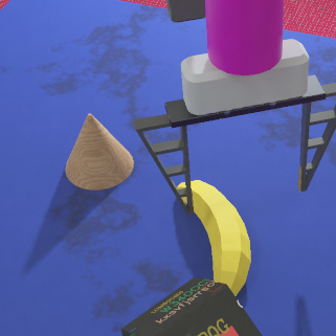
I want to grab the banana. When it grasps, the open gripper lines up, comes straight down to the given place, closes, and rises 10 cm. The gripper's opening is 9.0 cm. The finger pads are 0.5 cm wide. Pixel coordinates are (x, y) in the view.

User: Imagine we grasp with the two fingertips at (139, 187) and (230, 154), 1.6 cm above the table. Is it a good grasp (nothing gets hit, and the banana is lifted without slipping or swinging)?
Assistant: No.
